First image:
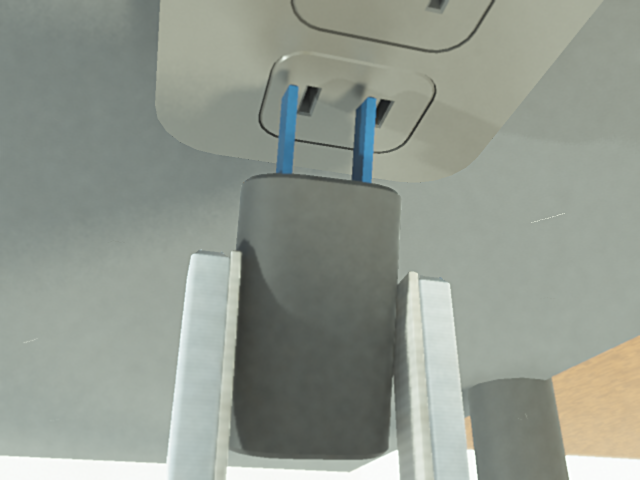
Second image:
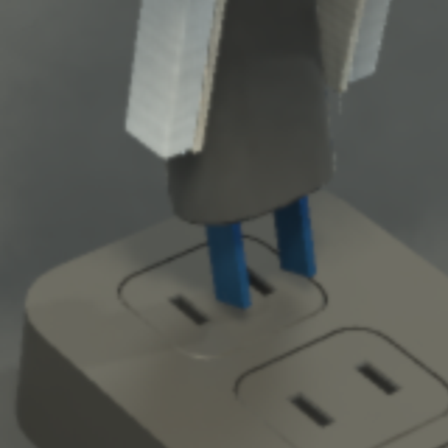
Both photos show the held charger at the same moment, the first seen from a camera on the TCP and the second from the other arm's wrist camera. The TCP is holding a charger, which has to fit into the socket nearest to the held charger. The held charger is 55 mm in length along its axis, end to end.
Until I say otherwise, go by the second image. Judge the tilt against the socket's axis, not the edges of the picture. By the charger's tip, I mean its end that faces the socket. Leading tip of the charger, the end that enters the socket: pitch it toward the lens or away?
Away

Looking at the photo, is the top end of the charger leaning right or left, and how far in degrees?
Left, 17°

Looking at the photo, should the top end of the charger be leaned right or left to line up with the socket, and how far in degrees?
Right, 17°

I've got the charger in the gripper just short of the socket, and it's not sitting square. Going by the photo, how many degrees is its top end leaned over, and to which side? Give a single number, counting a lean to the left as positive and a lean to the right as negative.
17°

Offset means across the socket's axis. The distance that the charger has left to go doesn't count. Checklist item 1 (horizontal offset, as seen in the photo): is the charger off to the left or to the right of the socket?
Right
